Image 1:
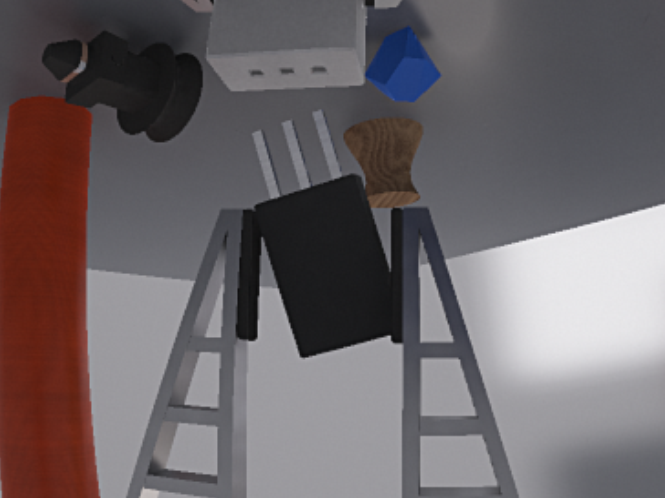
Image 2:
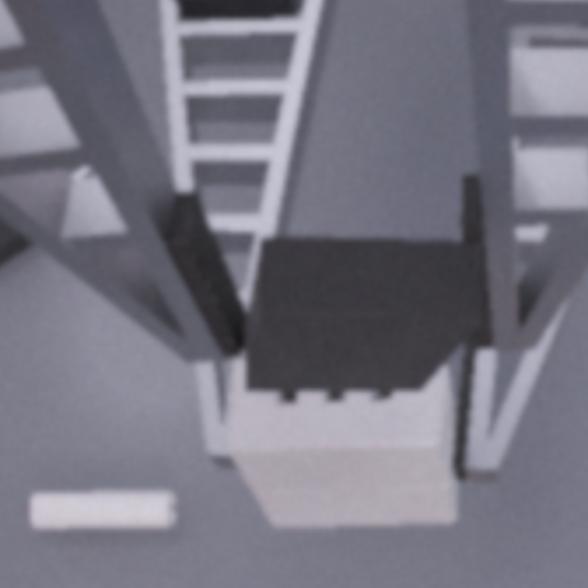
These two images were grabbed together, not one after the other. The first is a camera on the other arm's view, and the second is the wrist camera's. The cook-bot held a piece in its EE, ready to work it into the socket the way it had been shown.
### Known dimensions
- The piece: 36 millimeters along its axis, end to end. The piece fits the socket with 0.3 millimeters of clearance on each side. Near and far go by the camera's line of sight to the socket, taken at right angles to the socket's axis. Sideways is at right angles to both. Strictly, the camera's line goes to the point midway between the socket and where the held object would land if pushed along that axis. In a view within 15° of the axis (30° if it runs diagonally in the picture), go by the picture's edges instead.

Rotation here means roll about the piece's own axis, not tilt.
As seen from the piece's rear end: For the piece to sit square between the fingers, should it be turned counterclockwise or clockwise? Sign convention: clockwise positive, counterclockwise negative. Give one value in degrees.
2
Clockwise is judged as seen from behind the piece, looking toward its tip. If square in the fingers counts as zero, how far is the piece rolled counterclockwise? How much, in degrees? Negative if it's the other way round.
2
